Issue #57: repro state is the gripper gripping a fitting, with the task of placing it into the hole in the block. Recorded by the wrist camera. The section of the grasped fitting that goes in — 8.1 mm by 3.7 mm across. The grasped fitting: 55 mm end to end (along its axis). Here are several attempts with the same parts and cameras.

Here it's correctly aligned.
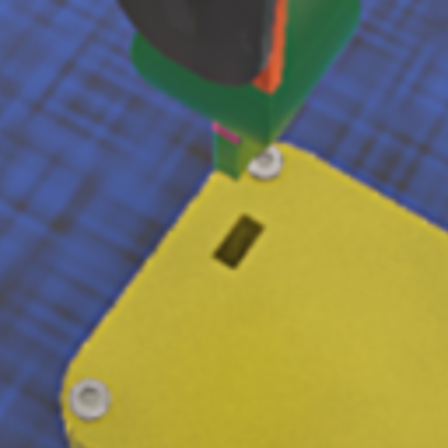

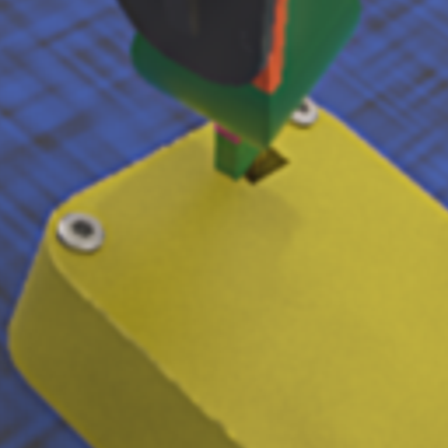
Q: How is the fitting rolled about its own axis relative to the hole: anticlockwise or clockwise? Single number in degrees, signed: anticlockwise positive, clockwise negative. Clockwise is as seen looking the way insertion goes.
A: +11
